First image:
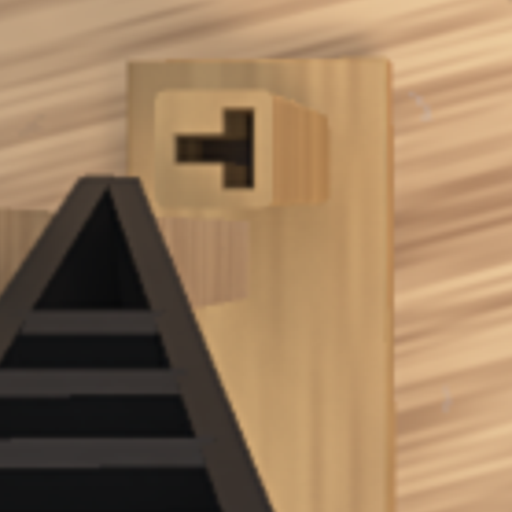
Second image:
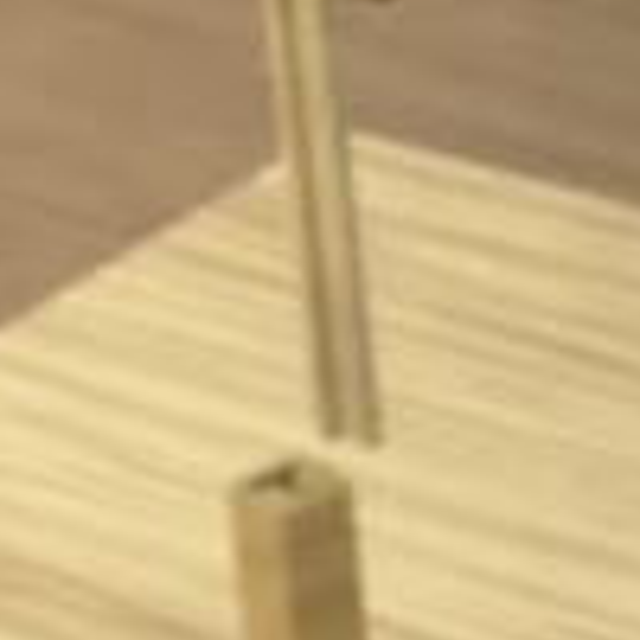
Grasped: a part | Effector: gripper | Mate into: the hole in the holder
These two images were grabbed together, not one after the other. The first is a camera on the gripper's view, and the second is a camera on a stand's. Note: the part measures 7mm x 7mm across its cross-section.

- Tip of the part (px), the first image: (210, 259)
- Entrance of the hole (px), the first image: (213, 149)
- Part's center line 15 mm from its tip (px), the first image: (178, 262)
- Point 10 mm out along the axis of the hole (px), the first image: (195, 146)
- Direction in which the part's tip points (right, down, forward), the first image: [0.02, 0.08, 1.00]
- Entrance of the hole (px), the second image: (289, 482)
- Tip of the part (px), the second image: (357, 437)
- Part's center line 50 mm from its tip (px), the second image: (312, 46)
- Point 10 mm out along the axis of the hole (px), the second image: (280, 403)
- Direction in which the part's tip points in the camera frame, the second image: [0.12, 0.95, 0.28]
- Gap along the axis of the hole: 1.9 mm
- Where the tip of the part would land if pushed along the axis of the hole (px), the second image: (359, 452)
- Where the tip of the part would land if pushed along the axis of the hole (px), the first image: (214, 259)
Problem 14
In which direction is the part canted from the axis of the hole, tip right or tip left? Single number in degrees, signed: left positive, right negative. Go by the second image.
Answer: -1
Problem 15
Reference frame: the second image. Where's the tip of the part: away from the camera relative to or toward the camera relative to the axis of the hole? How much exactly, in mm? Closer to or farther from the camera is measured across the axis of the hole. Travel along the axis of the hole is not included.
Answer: Away, 5.7 mm
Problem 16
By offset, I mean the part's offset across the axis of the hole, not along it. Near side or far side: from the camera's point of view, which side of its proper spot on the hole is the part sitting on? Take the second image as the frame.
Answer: Far side
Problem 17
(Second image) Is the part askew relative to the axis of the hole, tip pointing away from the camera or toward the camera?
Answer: Away
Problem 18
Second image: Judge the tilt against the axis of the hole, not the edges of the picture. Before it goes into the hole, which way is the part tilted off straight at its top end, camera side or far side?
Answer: Camera side
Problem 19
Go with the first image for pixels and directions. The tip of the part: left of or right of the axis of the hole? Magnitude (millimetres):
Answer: Right, 0.1 mm
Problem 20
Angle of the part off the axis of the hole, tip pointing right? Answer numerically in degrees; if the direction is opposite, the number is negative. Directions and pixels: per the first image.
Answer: 1
